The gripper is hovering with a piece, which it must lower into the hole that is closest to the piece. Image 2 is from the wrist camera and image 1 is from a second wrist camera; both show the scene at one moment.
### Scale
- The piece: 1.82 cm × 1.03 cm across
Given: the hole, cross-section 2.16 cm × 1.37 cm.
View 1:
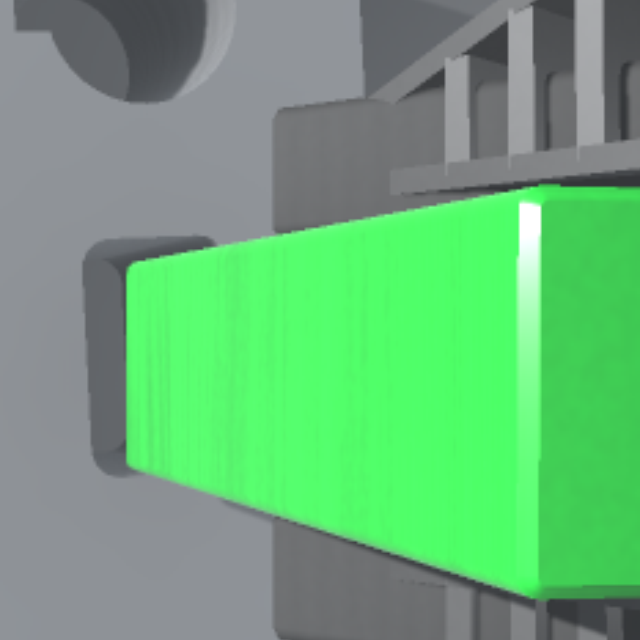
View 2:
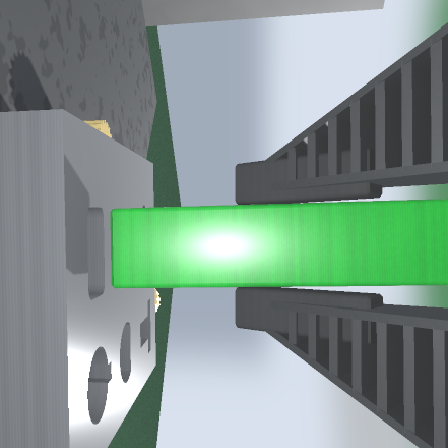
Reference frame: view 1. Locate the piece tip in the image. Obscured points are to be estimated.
(181, 365)
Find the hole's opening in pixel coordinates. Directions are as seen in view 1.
(159, 355)
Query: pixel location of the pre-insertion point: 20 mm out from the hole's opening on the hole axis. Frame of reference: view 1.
(233, 354)
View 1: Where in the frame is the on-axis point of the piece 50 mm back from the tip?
(413, 379)
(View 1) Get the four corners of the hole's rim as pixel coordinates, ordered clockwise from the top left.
(80, 239), (225, 234), (237, 469), (93, 479)
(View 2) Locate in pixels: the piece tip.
(115, 248)
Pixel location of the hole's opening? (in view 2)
(96, 252)
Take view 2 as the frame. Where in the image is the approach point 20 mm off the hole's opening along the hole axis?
(179, 252)
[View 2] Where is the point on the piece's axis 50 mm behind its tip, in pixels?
(334, 244)
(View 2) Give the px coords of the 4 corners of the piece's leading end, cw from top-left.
(110, 211), (118, 213), (119, 282), (111, 285)
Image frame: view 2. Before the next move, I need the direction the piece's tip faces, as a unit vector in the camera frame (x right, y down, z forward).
[-0.99, 0.02, 0.13]
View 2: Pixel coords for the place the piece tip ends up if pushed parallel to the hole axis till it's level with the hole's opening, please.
(95, 248)
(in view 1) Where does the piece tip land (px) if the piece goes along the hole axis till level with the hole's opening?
(165, 365)
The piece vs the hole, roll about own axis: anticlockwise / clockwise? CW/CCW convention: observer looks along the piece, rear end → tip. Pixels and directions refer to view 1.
Clockwise
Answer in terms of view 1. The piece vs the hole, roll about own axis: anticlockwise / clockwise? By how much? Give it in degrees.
Clockwise, 3.2°
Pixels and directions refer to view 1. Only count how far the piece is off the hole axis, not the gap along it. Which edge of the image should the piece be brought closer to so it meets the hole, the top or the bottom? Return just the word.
top
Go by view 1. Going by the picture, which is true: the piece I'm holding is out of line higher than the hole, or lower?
lower
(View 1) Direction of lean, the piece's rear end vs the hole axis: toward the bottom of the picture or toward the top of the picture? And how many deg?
Down, 0.9°
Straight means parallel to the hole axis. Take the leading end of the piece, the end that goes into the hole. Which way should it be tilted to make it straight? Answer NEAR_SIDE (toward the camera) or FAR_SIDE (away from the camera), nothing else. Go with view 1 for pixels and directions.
NEAR_SIDE
